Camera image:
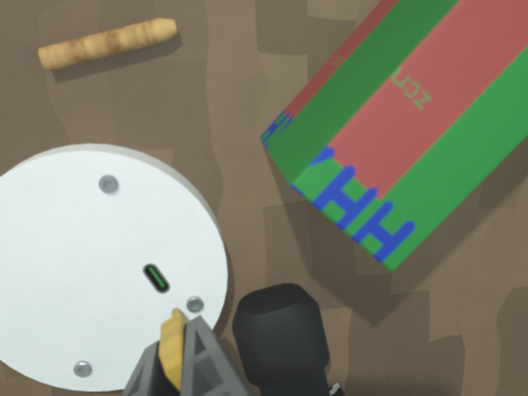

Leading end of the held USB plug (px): [182, 318]
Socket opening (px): [156, 278]
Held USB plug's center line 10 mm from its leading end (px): [182, 340]
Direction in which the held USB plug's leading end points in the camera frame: [-0.16, -0.31, 0.94]
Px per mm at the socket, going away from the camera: 3.4
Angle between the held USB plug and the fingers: 2.1°
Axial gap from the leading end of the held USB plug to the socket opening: 3.6 mm
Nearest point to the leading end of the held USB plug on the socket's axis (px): [155, 284]
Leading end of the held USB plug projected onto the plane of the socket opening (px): [182, 312]
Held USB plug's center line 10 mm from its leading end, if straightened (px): [181, 339]
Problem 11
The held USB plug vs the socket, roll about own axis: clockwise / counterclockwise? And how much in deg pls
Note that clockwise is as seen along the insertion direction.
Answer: Counterclockwise, 2.0°
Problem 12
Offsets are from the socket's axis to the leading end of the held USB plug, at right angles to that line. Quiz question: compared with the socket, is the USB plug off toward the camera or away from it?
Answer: Away from it
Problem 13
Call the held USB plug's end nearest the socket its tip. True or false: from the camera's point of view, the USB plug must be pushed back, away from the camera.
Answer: False
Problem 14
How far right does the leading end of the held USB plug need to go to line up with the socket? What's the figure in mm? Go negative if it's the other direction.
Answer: -7.8
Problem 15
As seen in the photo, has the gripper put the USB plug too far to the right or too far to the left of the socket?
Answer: It has put it too far to the right.
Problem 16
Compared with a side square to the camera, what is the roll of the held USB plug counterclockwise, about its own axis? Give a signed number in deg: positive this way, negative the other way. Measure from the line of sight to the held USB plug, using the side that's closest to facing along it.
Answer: 33.5
